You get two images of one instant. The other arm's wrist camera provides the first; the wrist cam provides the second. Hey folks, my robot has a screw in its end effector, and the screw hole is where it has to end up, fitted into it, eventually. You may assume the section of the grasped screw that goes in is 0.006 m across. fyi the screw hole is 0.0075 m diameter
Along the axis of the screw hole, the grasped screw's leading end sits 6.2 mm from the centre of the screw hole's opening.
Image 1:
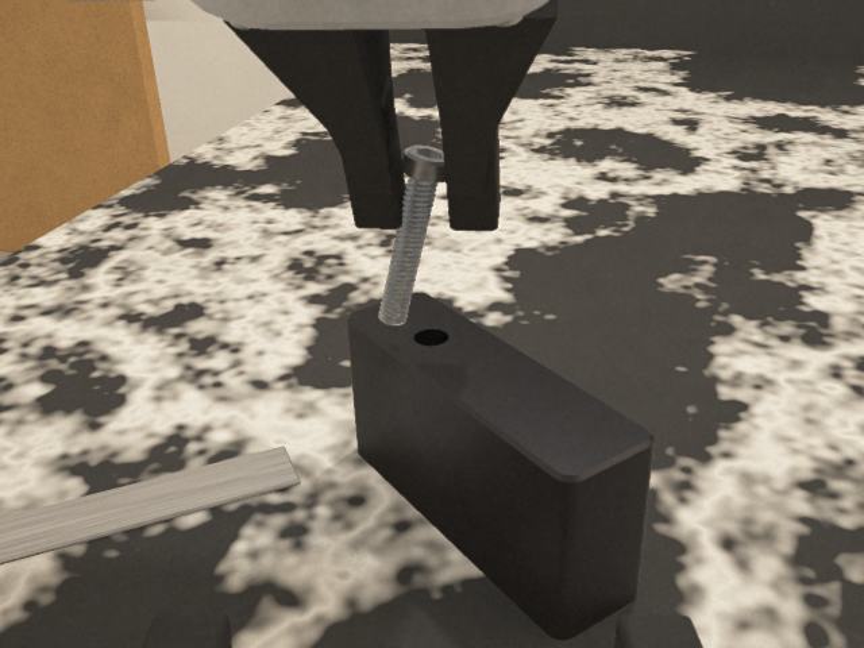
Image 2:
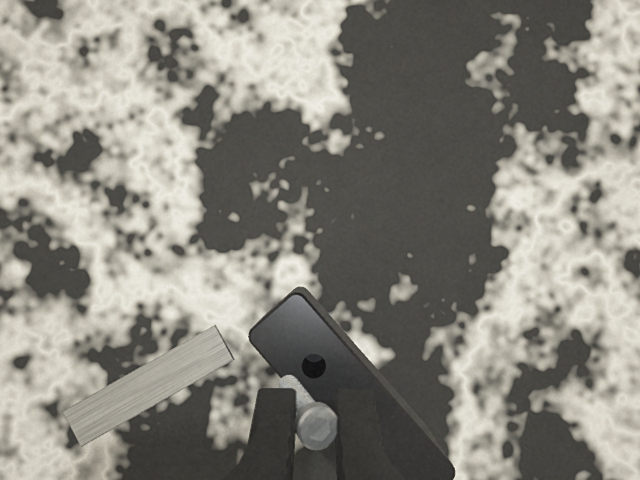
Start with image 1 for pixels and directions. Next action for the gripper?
Swing the screw's tail end 14° left and 3° to the far side, pivoting on its leading end. Move the screw 8 mm right and 3 mm to the far side. Then guide it straight in.
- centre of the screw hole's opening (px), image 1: (431, 337)
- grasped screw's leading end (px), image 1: (391, 319)
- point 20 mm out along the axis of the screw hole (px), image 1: (428, 250)
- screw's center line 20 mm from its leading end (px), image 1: (411, 232)
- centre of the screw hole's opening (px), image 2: (313, 366)
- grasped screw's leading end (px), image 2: (288, 384)
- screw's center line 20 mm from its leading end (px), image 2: (302, 405)
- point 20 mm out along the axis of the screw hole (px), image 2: (313, 383)
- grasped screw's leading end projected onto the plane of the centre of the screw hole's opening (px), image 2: (289, 379)
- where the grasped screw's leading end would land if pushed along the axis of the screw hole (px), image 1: (393, 345)
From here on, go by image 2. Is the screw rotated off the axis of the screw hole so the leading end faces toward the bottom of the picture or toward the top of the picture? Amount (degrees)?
0°
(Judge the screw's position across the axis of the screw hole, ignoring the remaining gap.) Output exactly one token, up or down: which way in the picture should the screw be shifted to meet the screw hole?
up
